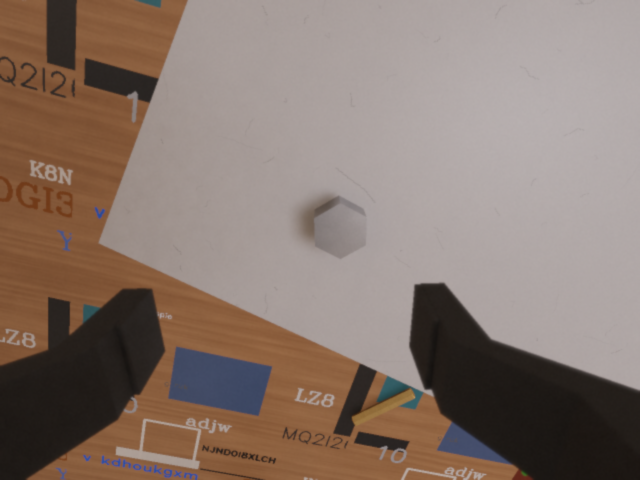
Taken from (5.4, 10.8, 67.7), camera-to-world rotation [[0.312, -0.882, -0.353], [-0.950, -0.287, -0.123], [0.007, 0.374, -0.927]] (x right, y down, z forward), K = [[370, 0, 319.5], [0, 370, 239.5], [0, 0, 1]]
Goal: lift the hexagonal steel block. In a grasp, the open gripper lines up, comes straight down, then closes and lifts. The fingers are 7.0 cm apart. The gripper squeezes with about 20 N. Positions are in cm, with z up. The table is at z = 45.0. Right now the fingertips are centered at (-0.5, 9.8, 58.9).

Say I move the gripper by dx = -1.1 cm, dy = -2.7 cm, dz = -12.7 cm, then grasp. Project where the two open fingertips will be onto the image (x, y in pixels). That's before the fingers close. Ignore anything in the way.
(282, 227) and (396, 225)

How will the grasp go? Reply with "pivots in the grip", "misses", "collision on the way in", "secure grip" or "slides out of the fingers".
secure grip
